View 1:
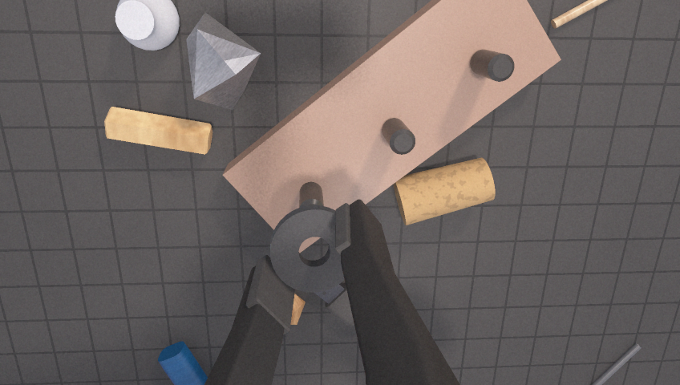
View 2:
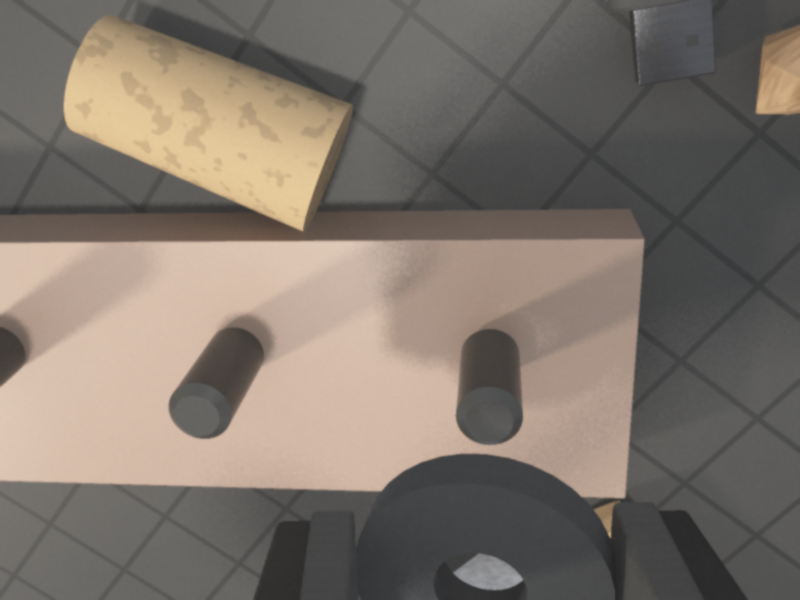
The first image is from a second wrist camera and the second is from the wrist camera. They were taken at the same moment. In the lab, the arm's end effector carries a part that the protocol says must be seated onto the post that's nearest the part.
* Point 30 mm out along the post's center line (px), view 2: [487, 557]
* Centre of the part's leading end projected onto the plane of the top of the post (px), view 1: [311, 211]
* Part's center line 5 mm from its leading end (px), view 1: [314, 251]
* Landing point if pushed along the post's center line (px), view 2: [488, 421]
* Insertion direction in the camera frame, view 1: [-0.07, -0.35, 0.93]
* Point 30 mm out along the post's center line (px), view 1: [313, 246]
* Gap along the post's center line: 29.7 mm
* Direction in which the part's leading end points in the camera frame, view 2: [0.22, -0.43, 0.88]
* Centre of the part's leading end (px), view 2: [486, 555]
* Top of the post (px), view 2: [489, 421]
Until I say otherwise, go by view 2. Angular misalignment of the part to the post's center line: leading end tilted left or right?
Right
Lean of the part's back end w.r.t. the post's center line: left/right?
Left
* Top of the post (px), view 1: [311, 211]
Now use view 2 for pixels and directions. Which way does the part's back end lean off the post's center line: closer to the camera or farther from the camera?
Farther
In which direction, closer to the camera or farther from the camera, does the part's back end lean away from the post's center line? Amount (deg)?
3° farther
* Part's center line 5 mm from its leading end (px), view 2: [480, 586]
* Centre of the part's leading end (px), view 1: [313, 246]
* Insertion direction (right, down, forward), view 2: [0.10, -0.39, 0.91]
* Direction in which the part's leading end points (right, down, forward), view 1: [-0.14, -0.24, 0.96]
